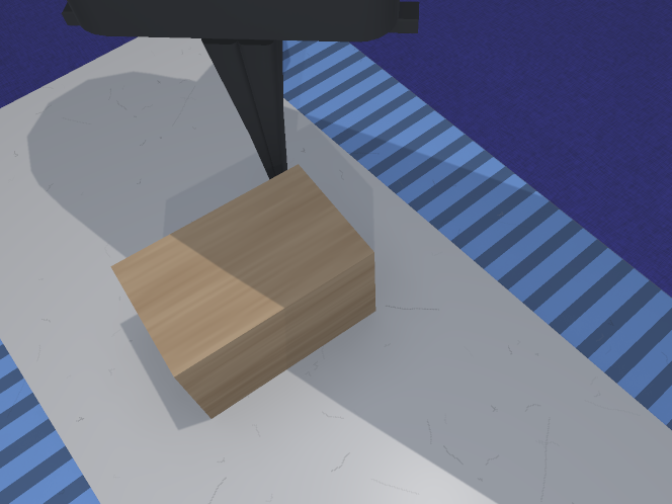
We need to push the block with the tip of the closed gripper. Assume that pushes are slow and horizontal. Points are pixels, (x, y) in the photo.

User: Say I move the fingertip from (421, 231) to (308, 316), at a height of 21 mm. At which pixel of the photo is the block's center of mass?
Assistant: (255, 290)

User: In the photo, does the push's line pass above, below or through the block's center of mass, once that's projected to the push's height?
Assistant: Below it

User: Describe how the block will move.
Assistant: It slides, and turns clockwise by about 25° (seen from above).
